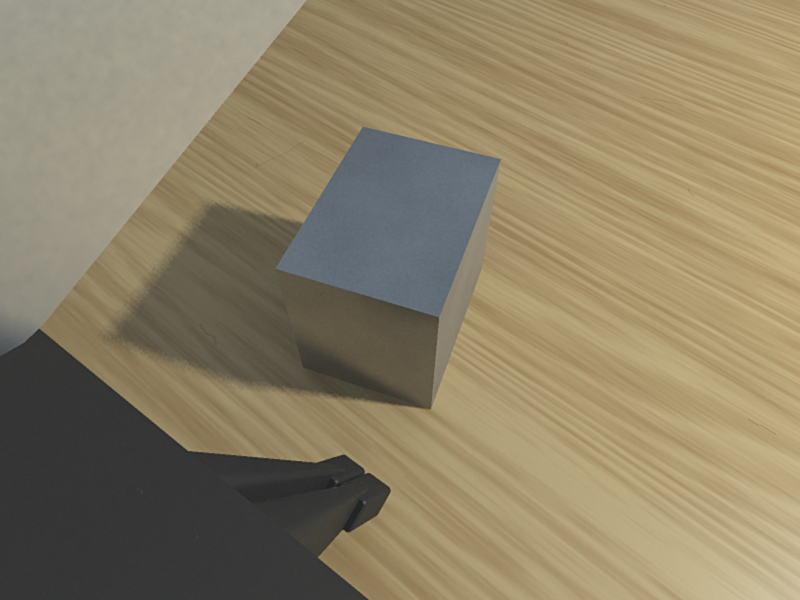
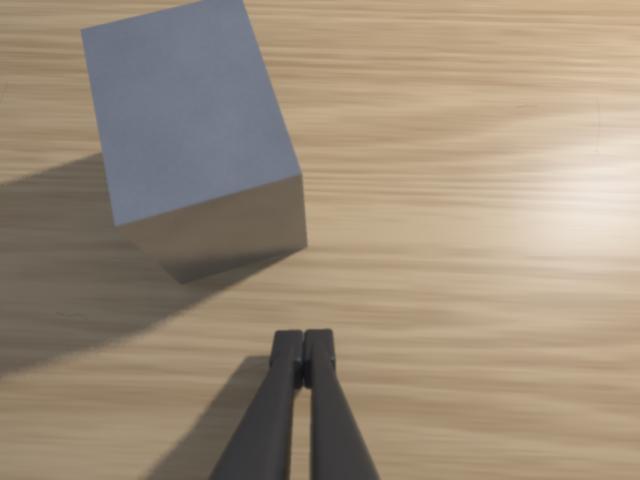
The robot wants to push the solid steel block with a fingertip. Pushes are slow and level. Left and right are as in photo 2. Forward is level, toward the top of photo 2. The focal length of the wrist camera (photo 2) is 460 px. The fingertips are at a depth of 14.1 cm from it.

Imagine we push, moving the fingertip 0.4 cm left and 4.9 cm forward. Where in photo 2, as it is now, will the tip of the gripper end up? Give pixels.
(293, 198)

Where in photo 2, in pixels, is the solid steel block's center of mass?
(207, 151)

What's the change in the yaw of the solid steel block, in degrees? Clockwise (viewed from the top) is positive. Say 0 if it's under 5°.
-20

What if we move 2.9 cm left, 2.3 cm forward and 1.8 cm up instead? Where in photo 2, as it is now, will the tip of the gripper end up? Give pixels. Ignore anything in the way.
(200, 253)
